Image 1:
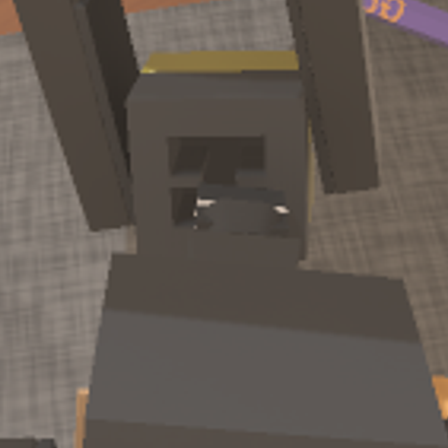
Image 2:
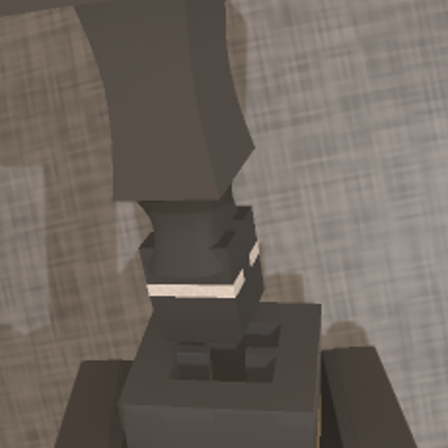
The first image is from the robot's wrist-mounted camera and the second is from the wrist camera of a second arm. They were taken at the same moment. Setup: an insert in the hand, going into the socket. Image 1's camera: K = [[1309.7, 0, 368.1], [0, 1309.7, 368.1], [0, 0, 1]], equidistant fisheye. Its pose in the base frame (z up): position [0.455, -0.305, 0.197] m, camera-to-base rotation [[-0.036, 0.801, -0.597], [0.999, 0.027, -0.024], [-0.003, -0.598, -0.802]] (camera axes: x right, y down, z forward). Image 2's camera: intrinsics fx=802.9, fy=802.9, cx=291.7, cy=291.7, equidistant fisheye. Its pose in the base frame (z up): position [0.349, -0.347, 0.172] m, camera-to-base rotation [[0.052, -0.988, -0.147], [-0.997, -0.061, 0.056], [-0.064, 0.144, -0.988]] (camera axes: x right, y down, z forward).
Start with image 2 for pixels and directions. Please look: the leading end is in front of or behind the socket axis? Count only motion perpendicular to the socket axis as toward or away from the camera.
Behind
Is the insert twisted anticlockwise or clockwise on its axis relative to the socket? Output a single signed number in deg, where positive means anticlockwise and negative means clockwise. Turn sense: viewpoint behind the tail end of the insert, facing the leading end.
-9
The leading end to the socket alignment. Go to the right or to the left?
Right
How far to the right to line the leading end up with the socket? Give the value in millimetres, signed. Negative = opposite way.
1.4
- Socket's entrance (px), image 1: (217, 181)
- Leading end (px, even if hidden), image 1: (236, 220)
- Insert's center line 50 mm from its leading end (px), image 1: (242, 399)
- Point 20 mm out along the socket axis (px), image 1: (202, 238)
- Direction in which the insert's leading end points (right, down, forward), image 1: [-0.10, -0.49, 0.86]
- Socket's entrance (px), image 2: (227, 350)
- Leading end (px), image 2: (215, 322)
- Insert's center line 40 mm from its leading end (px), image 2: (164, 49)
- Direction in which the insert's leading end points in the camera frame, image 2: [0.11, 0.85, 0.52]
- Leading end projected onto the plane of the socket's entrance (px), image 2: (215, 325)
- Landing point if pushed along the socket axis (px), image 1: (236, 219)
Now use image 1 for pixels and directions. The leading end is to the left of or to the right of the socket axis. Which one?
Right
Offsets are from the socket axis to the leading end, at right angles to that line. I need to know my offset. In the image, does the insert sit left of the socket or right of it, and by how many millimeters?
Right of it, 3.9 mm
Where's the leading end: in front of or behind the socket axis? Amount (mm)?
Behind, 4.9 mm
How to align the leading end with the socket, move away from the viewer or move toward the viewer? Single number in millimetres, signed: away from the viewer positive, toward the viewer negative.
-4.9
